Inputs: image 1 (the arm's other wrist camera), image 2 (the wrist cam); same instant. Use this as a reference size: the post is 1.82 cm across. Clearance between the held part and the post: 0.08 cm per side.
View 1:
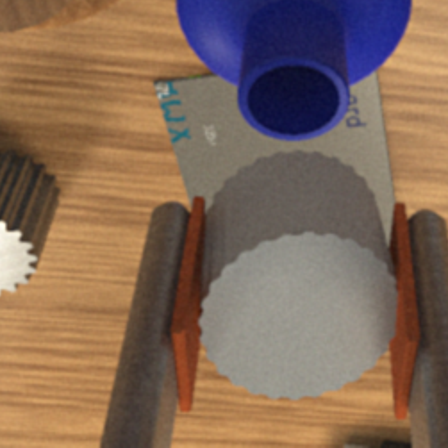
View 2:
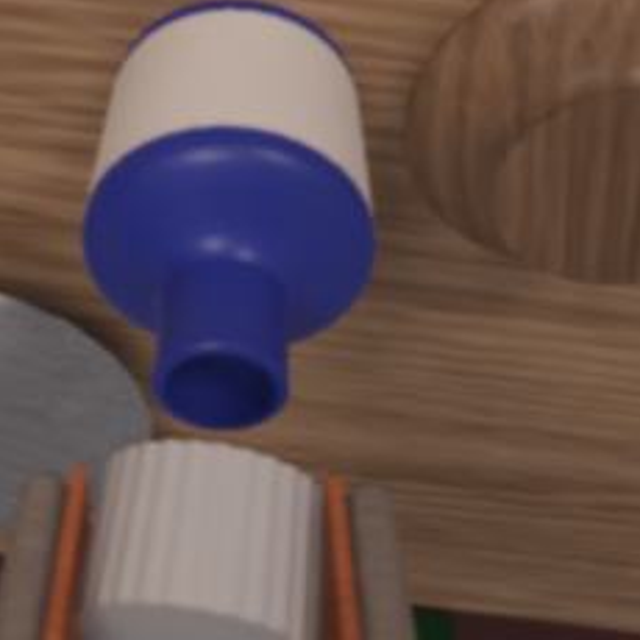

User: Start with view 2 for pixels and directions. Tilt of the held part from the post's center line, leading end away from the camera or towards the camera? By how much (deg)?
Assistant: Towards, 10.4°

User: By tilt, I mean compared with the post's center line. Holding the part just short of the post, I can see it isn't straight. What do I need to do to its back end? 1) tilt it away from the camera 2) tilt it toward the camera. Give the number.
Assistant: 2

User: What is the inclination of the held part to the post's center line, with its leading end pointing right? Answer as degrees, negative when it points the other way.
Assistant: +4.6

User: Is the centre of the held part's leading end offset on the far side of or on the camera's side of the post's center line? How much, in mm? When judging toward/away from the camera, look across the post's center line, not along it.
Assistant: Camera's side, 7 mm

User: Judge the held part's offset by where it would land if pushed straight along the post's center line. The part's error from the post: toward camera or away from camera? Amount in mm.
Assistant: Toward camera, 7 mm.

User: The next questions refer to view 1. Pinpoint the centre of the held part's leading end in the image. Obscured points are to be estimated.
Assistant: [292, 226]

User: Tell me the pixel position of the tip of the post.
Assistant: [293, 100]

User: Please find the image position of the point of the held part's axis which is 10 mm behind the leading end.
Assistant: [298, 287]

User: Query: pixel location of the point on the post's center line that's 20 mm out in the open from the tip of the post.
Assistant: [292, 215]

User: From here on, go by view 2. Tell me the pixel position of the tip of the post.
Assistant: [220, 391]

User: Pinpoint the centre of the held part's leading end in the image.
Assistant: [214, 490]

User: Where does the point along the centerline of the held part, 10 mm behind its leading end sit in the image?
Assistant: [201, 594]

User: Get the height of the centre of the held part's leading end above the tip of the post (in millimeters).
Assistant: 17 mm

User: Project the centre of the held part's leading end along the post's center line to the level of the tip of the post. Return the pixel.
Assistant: [221, 358]

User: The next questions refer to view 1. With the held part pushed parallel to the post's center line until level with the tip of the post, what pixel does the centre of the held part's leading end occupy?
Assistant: [292, 131]

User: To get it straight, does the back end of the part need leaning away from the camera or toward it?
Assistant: Away from the camera
